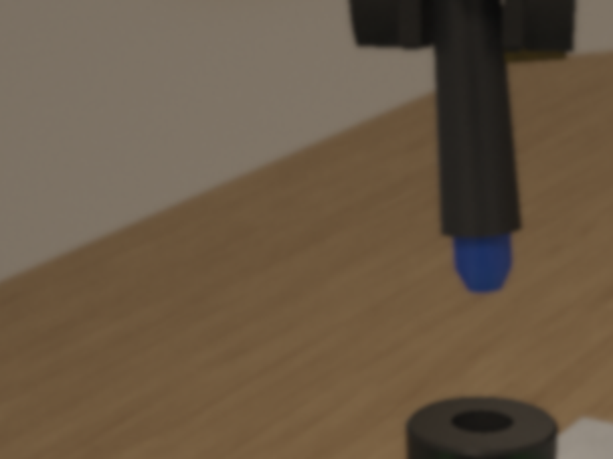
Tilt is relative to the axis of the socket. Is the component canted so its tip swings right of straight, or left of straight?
Right

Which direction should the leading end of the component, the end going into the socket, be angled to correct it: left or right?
left

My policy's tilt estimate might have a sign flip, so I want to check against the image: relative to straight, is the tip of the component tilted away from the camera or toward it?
The tip is tilted toward the camera.

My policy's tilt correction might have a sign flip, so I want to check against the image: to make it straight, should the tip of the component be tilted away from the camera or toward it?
The tip should be tilted away from the camera.

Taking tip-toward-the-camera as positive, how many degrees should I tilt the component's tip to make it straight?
-2 degrees
